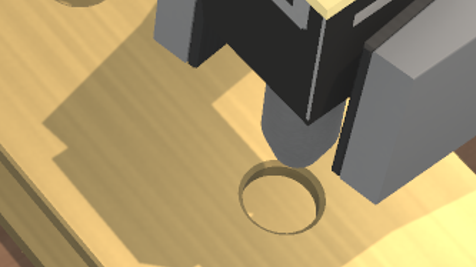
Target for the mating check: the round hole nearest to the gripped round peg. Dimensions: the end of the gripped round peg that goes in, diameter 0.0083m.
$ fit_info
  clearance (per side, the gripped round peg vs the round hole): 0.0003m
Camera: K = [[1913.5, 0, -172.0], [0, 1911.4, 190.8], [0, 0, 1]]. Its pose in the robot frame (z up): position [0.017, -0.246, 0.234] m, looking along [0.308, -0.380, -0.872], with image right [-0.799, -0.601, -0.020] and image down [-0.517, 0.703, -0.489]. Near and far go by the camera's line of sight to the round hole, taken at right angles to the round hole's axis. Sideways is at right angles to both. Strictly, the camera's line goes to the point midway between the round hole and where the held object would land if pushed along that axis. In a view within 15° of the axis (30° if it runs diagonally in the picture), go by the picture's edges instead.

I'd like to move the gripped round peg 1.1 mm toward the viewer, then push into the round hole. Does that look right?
Not yet. That move goes the wrong way. Swing the gripped round peg's back end 5.4° to the right and 4.2° away from the viewer, pivoting on its lower end. Move the gripped round peg 1.1 mm away from the viewer. Then guide it straight in.
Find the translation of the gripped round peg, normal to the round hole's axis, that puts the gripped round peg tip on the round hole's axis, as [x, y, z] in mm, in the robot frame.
[-0.2, -1.1, 0.0]
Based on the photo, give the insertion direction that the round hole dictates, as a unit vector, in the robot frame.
[0.00, 0.00, -1.00]
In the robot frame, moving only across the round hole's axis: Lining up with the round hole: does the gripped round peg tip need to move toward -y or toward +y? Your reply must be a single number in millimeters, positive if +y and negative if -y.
-1.1
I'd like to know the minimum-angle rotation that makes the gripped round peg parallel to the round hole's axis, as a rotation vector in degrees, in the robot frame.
[5, -4, 0]
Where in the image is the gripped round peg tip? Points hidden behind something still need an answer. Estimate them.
(297, 146)
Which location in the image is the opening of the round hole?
(282, 196)
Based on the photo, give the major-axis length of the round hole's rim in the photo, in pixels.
78
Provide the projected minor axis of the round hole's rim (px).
65
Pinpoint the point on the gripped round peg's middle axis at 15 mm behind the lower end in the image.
(308, 76)
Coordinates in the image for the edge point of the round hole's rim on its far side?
(293, 166)
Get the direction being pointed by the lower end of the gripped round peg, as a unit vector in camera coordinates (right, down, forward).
[0.14, 0.46, 0.88]
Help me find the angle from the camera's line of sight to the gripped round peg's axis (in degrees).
29.1
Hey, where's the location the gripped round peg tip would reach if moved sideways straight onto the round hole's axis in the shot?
(303, 140)
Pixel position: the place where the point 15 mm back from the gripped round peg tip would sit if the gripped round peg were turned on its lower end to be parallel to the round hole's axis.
(325, 72)
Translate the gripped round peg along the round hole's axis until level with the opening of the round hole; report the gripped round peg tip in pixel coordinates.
(275, 203)
